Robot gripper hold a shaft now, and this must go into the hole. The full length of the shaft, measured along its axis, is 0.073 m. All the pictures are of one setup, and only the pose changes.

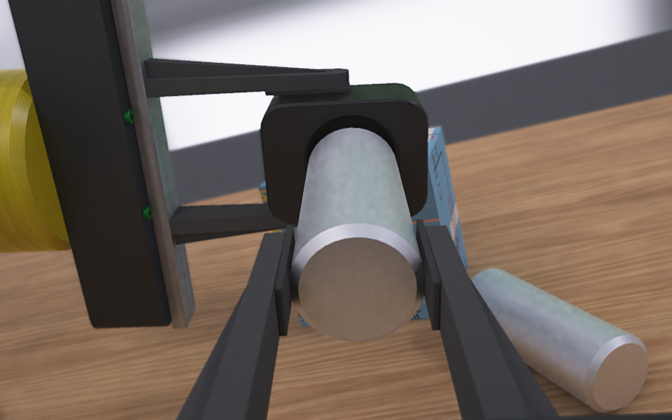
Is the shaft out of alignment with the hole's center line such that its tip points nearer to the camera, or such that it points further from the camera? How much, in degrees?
0°
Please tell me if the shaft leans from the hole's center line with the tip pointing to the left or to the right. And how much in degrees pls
0°
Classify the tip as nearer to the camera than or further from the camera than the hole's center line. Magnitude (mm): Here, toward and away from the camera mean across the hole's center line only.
0.0 mm
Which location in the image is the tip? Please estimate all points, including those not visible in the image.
(352, 169)
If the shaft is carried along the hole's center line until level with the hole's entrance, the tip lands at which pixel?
(352, 162)
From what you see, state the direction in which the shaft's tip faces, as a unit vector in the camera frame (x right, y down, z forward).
[0.01, -0.40, 0.92]
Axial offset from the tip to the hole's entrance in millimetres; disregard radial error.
6.5 mm

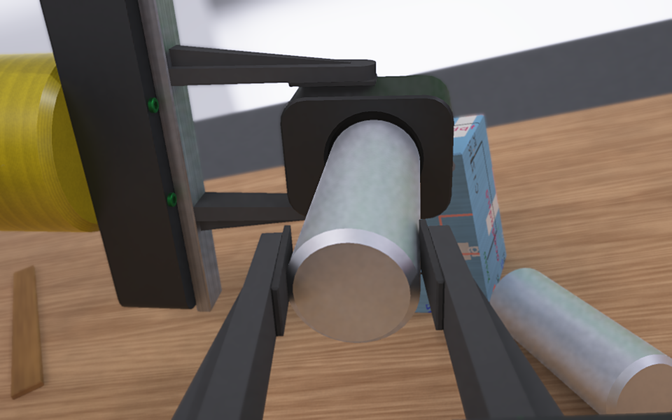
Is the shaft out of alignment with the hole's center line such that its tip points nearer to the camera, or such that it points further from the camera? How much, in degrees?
0°
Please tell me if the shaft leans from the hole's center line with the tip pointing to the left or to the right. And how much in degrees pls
0°
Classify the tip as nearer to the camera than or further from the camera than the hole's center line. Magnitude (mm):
0.2 mm nearer
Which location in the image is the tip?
(374, 161)
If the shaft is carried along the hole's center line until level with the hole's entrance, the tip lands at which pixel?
(375, 159)
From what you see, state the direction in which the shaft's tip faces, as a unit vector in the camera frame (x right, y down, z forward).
[0.12, -0.44, 0.89]
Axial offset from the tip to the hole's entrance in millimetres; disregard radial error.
1.5 mm

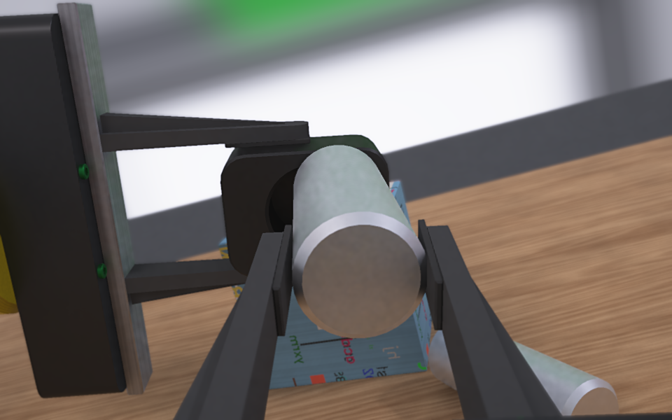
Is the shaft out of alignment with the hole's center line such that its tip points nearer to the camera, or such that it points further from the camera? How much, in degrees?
0°
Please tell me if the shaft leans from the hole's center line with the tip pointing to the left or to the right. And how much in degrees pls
0°
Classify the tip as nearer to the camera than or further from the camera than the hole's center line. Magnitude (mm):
7.0 mm nearer
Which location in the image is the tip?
(337, 187)
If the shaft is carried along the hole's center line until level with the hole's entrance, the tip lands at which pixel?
(337, 187)
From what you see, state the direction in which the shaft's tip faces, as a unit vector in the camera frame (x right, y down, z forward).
[-0.07, -0.30, 0.95]
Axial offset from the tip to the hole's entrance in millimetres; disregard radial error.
0.3 mm

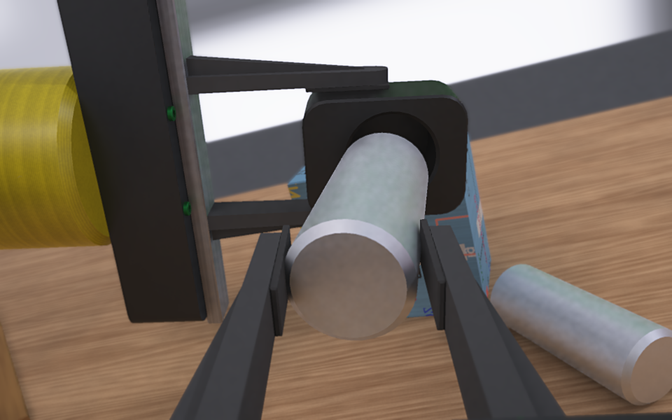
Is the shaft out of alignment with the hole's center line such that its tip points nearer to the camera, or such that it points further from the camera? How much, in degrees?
4° further
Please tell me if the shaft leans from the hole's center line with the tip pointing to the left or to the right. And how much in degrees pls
9° right
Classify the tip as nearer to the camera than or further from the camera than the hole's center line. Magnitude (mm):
1.1 mm further
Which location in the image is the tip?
(383, 174)
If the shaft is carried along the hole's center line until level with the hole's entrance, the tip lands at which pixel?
(381, 164)
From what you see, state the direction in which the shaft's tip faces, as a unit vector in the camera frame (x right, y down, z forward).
[0.17, -0.37, 0.92]
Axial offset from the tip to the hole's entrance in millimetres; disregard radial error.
10.3 mm
